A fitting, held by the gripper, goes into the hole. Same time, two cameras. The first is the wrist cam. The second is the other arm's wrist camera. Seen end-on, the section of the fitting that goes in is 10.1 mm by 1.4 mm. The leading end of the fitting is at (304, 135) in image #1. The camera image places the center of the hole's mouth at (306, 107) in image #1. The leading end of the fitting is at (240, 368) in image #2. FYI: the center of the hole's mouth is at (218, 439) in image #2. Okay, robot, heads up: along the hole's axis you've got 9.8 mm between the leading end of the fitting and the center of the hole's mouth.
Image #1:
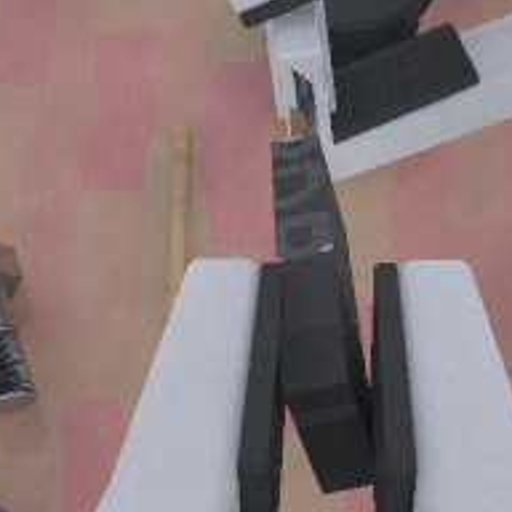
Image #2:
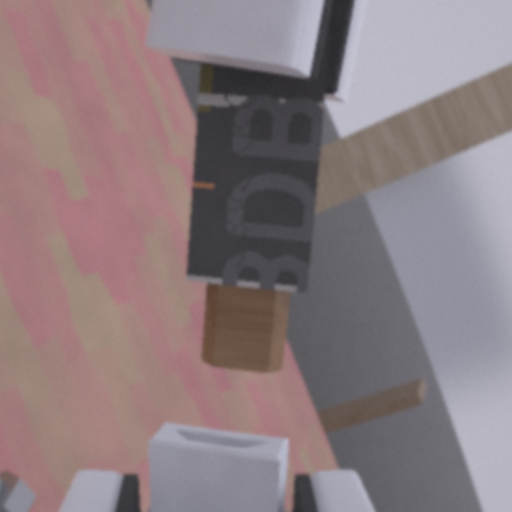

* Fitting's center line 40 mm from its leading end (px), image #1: (326, 363)
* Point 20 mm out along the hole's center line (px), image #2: (221, 287)
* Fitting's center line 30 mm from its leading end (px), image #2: (261, 118)
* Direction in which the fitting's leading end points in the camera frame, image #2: [-0.07, 0.98, 0.16]
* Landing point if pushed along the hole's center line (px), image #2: (239, 438)
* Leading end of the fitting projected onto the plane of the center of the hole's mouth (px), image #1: (298, 93)
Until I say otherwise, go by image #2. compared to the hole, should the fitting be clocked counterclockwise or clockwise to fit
clockwise
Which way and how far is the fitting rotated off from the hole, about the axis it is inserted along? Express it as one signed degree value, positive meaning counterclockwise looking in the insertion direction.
+7°
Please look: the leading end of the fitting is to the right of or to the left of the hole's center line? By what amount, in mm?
Right, 2.5 mm
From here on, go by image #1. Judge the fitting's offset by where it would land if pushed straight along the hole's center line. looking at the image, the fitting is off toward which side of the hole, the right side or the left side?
the left side
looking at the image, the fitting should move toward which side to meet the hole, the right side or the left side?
the right side
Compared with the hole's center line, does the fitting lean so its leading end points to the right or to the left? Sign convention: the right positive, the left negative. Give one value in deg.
1
